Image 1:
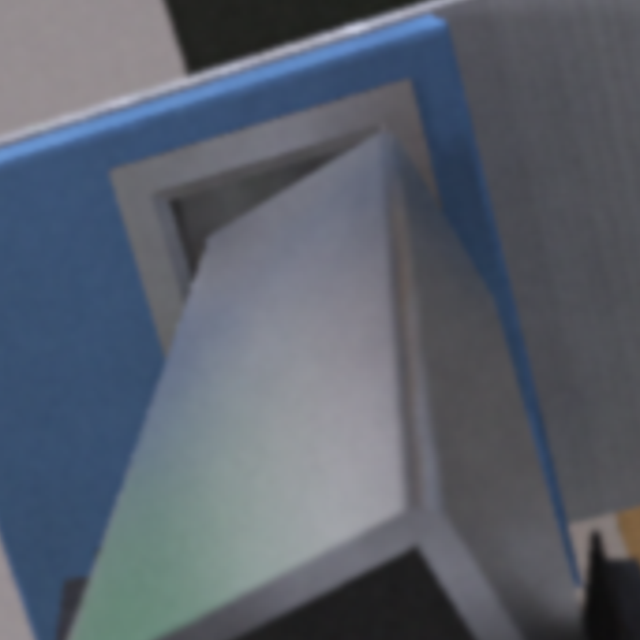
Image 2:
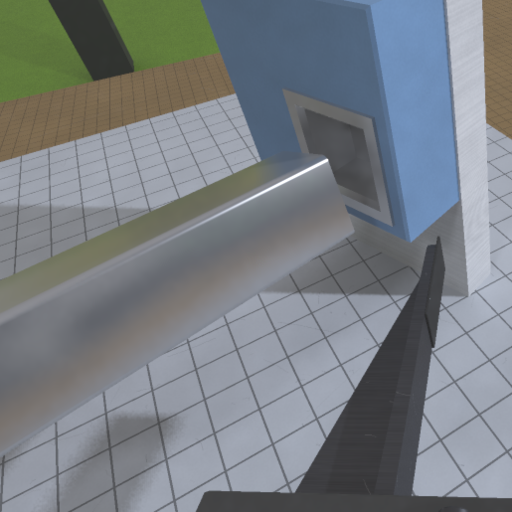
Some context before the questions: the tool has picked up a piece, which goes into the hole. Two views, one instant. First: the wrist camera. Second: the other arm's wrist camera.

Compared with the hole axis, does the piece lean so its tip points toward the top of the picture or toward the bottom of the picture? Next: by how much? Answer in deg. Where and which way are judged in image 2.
5° down

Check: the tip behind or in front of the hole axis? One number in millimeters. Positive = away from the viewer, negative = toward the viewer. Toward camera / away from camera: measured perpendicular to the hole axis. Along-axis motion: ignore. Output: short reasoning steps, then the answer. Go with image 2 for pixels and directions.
Tip at (317, 191), hole at (338, 159)
Gap along the axis ≈ 12.0 mm
Pushed straight in, it lands at (342, 175)
Its miss has a component of 6.4 px away from the viewer
Scale that way ≈ 1.36 px/mm
Offset = 6.4 / 1.36 = 4.7 mm
Answer: +4.7

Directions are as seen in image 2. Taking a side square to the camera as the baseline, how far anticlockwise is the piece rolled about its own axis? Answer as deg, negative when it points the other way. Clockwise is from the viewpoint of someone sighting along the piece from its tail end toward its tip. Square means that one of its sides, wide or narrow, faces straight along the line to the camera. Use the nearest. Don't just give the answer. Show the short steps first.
Across its tip, its midline runs from (301, 152) to (331, 227)
Square to the camera, that would run from (295, 154) to (339, 227)
So it's rolled about 20° clockwise
Answer: -20

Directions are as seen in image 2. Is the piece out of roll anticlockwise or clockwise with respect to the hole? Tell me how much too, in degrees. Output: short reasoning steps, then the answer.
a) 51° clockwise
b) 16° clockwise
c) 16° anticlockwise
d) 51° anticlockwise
Across its tip, its midline runs from (301, 152) to (331, 227)
Matched to the hole, that would run from (308, 154) to (325, 225)
So it's rolled about 16° anticlockwise
Answer: c

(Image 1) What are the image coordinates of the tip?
(350, 275)

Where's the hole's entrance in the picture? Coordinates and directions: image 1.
(297, 272)

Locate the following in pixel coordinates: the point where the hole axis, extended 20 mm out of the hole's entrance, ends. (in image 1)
(299, 298)

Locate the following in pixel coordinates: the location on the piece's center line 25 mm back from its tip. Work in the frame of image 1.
(349, 325)

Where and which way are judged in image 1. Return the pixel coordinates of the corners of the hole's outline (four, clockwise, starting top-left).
(167, 202), (373, 140), (425, 342), (224, 397)

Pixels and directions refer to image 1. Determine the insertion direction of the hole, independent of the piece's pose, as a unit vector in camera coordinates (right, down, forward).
[0.12, -0.32, 0.94]

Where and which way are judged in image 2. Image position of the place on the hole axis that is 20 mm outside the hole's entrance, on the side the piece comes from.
(294, 186)

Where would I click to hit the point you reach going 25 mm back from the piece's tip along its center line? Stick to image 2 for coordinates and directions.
(255, 225)

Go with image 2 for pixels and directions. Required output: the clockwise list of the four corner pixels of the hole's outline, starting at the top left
(299, 110), (360, 132), (375, 205), (320, 180)

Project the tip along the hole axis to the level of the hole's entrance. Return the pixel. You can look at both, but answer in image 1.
(346, 261)
